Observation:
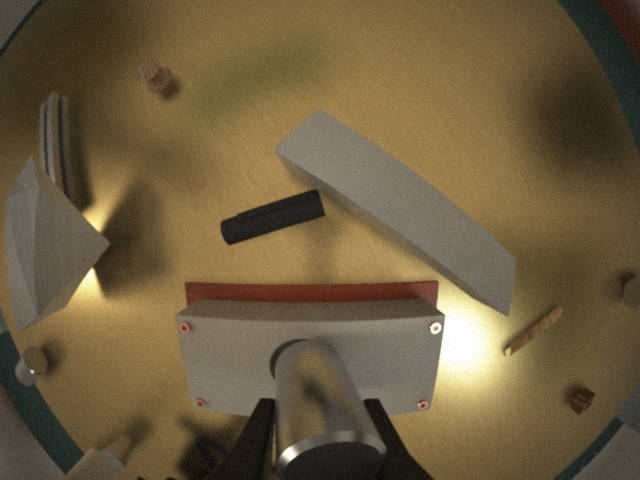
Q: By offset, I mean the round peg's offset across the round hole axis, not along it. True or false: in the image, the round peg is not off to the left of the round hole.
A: True
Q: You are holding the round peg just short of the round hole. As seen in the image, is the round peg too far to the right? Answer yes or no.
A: Yes
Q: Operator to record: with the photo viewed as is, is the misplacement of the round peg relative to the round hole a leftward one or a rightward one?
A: Rightward
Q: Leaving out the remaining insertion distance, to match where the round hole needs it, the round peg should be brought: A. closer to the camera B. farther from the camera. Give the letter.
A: B
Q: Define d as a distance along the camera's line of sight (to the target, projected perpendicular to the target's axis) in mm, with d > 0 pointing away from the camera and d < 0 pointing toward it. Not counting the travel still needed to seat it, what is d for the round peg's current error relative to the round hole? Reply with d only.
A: -1.9
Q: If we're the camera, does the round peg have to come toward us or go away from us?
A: away from us
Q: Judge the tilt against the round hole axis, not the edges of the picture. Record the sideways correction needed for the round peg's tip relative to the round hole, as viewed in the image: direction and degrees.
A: Right, 8.3°
